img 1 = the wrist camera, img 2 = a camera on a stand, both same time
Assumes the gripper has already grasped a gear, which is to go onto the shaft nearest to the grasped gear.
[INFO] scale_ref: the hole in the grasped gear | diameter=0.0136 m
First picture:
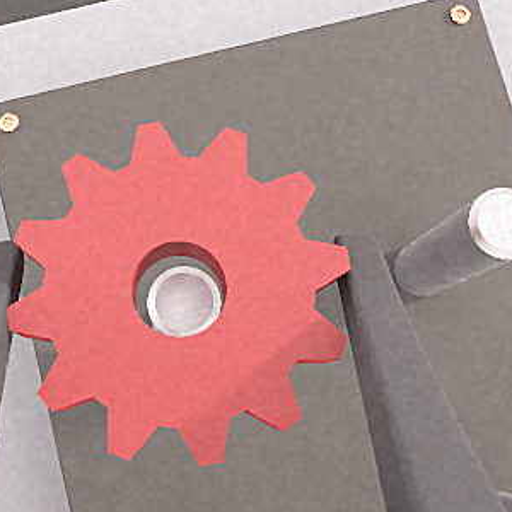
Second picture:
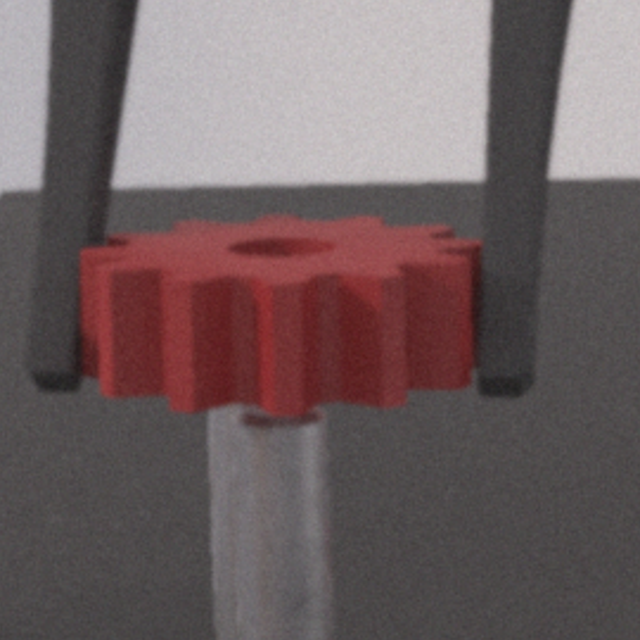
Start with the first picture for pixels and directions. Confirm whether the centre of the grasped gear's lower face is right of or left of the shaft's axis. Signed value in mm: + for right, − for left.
-0.9
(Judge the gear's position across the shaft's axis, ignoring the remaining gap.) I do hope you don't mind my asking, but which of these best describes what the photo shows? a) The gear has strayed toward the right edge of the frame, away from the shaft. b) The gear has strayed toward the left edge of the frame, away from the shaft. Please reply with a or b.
b
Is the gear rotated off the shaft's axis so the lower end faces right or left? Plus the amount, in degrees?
0.5° right
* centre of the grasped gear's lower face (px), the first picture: (179, 299)
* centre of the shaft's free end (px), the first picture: (184, 302)
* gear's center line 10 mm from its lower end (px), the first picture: (179, 292)
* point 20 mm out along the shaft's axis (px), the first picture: (186, 288)
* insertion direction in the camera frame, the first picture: [0.00, 0.20, 0.98]
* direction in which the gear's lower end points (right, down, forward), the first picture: [0.01, 0.20, 0.98]
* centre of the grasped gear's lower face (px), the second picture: (284, 369)
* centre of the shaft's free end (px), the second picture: (278, 407)
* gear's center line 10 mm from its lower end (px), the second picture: (282, 289)
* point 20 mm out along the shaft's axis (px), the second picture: (273, 246)
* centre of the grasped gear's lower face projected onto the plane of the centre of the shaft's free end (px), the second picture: (285, 407)
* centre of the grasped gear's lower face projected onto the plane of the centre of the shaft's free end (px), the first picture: (178, 301)
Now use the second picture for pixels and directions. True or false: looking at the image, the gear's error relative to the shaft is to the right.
True
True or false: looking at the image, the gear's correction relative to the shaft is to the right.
False
